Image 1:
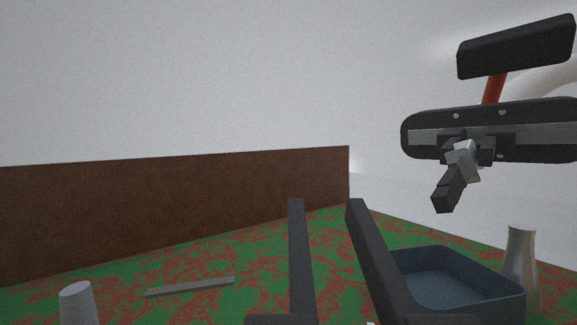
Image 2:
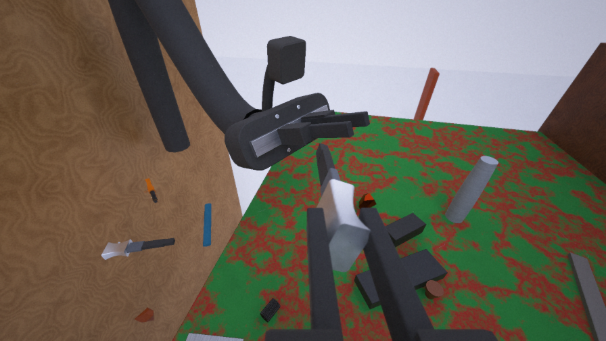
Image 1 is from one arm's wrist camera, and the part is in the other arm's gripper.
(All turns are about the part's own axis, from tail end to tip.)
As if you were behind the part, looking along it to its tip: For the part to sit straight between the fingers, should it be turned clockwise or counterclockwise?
counterclockwise
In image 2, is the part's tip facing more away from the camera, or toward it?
away
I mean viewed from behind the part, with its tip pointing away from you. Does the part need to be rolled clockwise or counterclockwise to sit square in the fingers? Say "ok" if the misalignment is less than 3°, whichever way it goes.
counterclockwise
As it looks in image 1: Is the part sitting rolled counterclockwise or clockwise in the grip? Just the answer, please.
counterclockwise
